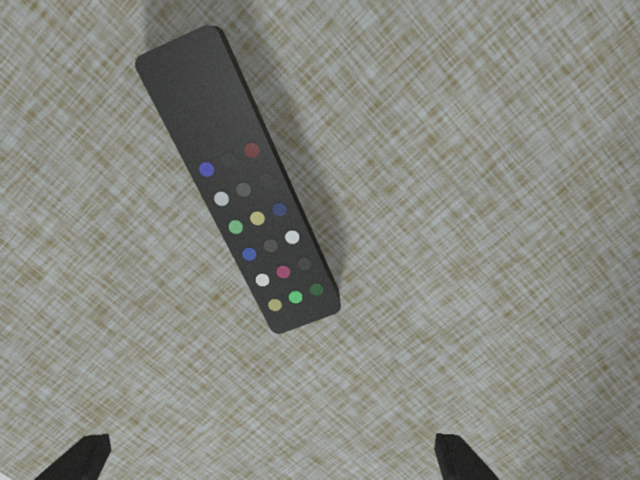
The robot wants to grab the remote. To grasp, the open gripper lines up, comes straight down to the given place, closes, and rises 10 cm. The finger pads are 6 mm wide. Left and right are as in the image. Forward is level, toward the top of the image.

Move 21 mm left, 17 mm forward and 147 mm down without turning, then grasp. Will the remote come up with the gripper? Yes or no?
Yes
